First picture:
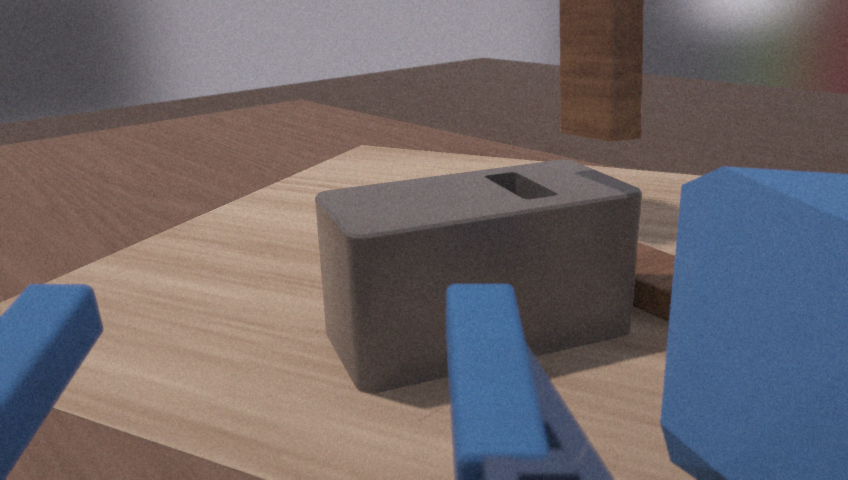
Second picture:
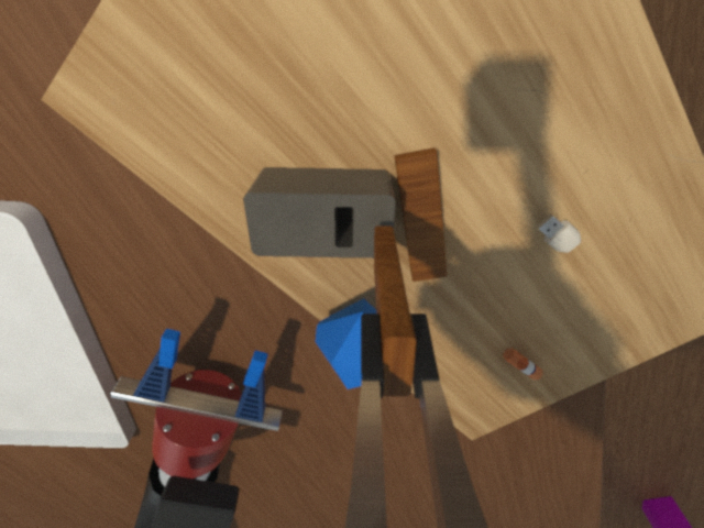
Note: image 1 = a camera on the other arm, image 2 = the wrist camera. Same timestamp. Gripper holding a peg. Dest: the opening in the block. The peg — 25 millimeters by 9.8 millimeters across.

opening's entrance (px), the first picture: [519, 184]
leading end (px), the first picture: [599, 134]
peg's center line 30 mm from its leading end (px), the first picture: [599, 20]
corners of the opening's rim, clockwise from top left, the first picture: [482, 175], [514, 171], [560, 194], [525, 200]
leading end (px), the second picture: [383, 247]
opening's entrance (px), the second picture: [344, 227]
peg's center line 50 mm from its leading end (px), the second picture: [389, 299]
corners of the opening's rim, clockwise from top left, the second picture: [334, 206], [353, 206], [353, 247], [335, 247]
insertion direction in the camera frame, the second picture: [0.00, -0.54, 0.84]
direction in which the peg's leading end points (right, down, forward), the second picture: [0.00, -0.46, 0.89]
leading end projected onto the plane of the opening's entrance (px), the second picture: [382, 236]
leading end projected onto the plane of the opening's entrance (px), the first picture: [596, 179]
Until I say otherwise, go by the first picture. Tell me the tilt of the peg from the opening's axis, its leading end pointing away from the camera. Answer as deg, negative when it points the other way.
-4
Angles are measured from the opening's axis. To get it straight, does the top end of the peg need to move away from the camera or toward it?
Toward
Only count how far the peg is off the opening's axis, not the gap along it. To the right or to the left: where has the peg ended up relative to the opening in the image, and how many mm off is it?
To the right, 20.8 mm
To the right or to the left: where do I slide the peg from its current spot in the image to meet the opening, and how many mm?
To the left, 20.8 mm
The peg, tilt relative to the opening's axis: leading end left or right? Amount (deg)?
right, 3°
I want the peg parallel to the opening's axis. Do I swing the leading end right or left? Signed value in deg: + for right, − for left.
-3
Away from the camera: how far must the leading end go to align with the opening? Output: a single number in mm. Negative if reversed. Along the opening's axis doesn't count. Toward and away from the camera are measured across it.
-7.1
